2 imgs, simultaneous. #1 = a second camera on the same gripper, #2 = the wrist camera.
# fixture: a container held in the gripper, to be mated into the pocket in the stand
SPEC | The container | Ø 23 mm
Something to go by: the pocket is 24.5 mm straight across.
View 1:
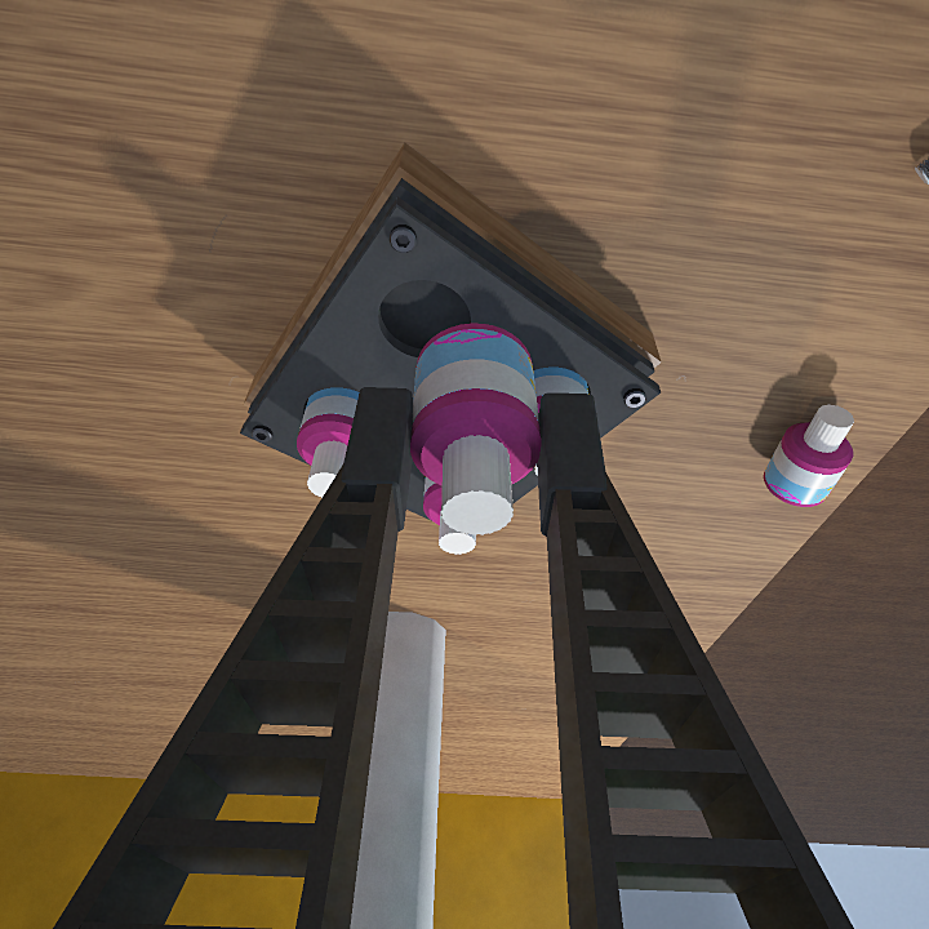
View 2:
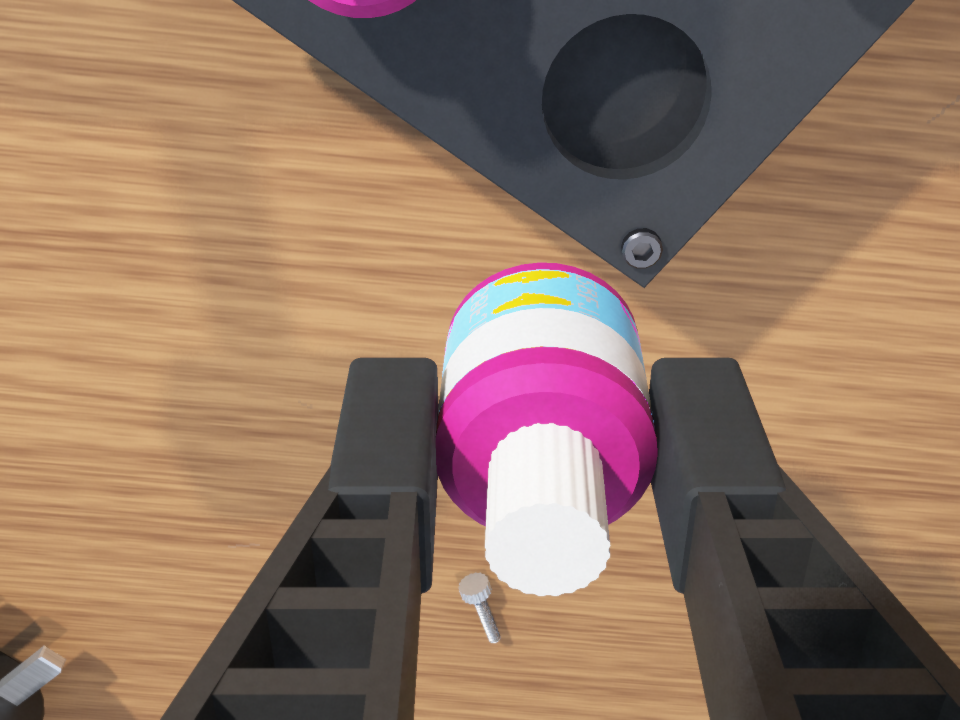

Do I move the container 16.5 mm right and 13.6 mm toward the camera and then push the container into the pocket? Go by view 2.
Yes. It's already straight, so go ahead.
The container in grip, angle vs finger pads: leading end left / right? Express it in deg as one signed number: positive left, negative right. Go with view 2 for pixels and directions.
-2
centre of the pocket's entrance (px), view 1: (424, 321)
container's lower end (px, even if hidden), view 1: (474, 365)
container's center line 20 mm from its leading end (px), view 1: (475, 436)
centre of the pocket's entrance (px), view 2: (626, 100)
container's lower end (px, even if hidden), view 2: (542, 339)
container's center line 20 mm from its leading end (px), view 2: (544, 437)
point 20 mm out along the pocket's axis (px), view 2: (643, 151)
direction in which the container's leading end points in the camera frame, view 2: [0.04, -0.54, 0.84]
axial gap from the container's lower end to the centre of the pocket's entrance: 38.9 mm
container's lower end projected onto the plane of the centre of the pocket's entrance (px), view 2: (532, 207)
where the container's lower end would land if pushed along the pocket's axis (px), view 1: (476, 264)
